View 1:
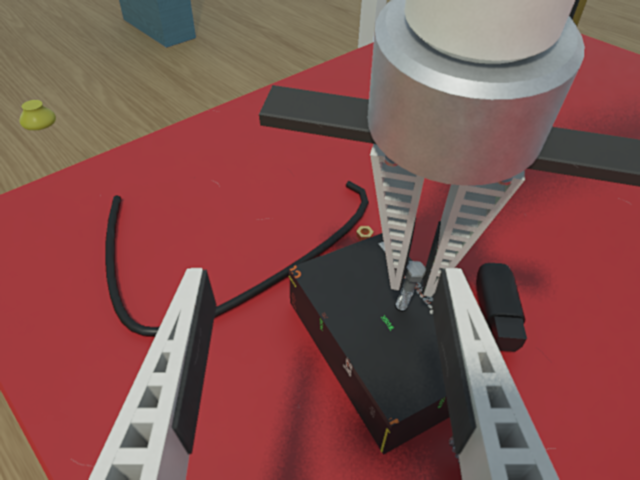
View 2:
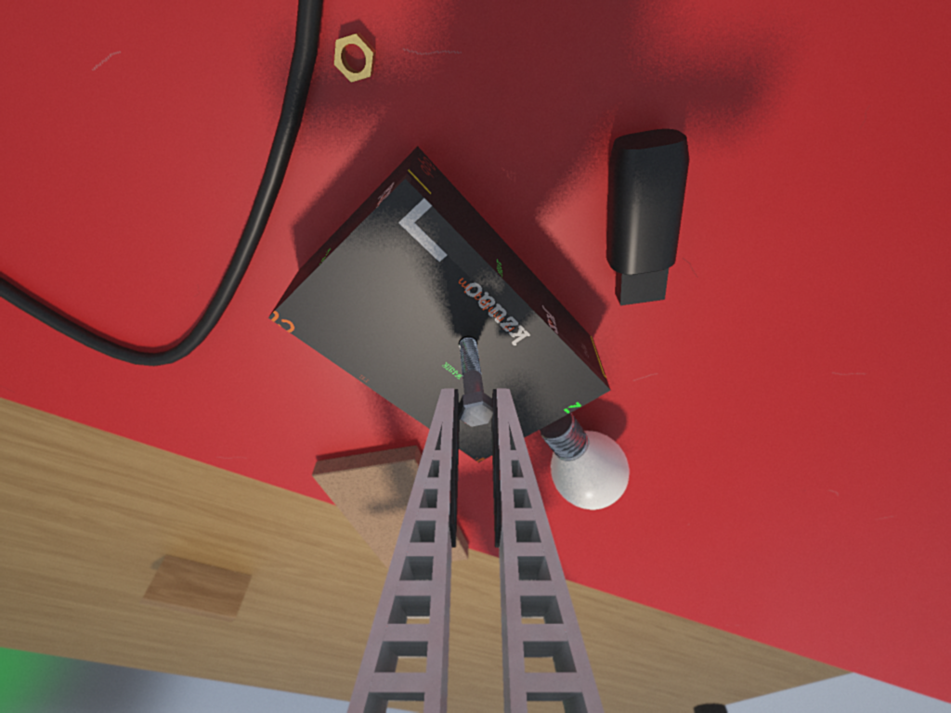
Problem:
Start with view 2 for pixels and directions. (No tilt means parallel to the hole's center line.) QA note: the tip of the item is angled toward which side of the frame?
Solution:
Left
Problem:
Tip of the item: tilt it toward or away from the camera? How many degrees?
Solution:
Away, 2°
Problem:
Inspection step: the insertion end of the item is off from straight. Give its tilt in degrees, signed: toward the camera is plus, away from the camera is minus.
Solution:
2°
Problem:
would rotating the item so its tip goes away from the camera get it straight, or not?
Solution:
yes
